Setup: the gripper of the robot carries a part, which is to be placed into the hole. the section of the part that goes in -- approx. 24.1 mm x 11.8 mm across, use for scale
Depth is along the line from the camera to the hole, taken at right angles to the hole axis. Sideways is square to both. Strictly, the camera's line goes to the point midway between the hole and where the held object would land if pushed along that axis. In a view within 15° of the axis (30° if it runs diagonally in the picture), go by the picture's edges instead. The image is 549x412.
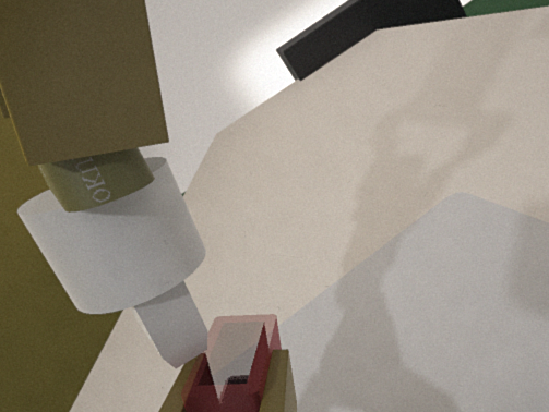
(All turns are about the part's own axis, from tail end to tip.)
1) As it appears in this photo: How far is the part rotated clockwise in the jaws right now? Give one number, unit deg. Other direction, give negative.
-1
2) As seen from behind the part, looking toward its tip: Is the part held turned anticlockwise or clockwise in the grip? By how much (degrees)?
Anticlockwise, 1°
